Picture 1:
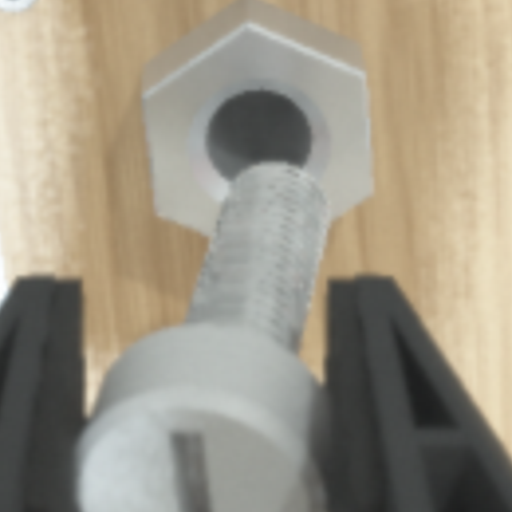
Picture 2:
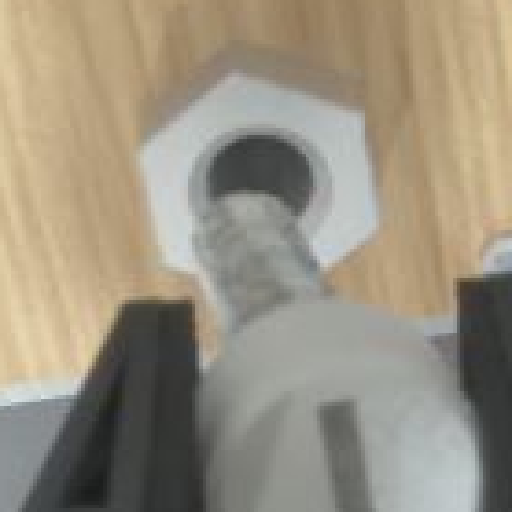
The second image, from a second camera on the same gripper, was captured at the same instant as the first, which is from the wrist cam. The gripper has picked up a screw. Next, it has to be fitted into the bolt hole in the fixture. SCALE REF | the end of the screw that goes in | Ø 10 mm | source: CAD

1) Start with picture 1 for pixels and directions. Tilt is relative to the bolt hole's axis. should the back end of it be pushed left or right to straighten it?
right

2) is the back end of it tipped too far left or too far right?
left

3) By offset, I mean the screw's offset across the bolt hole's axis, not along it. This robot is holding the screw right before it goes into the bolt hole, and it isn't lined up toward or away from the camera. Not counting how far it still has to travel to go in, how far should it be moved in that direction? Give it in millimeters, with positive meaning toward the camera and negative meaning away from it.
+1.3 mm

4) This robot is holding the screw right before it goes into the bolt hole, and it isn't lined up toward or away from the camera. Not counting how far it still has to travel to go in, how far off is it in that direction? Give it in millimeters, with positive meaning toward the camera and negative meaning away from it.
-1.3 mm

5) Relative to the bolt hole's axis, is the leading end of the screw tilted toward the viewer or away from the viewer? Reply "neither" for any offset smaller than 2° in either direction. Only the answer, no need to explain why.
Toward

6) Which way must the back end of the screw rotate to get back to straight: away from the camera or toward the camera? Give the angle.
Toward the camera, 5°
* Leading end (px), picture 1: [277, 208]
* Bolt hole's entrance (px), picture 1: [259, 146]
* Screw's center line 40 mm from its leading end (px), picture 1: [206, 461]
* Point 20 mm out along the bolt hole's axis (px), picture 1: [264, 230]
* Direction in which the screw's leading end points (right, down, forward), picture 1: [0.16, -0.55, 0.82]
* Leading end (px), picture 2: [244, 242]
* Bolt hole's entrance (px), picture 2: [260, 191]
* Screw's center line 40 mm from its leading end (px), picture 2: [335, 451]
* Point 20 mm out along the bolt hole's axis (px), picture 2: [262, 295]
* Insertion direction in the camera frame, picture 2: [0.00, -0.35, 0.94]
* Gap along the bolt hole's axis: 12.4 mm
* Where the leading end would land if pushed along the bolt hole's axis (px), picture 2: [244, 181]
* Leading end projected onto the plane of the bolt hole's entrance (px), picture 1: [273, 158]
